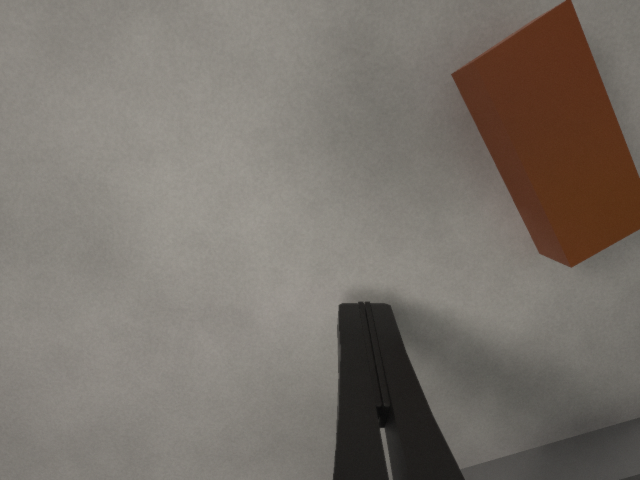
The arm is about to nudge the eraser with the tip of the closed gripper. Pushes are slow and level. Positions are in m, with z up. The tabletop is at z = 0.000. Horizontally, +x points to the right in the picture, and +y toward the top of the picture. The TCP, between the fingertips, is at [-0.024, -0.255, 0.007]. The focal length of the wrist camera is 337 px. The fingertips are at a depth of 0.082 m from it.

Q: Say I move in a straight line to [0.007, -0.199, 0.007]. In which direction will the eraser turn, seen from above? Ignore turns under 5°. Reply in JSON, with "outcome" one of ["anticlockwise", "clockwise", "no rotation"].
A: {"outcome": "clockwise"}
